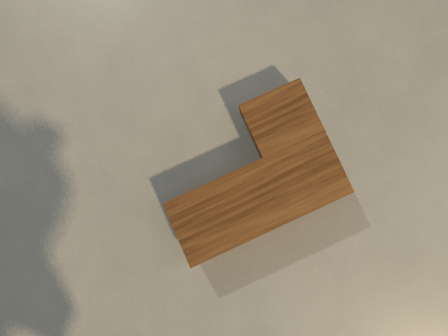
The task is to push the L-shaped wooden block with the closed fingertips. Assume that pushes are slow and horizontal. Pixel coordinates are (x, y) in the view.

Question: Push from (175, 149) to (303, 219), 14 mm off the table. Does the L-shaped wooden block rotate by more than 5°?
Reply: Yes.
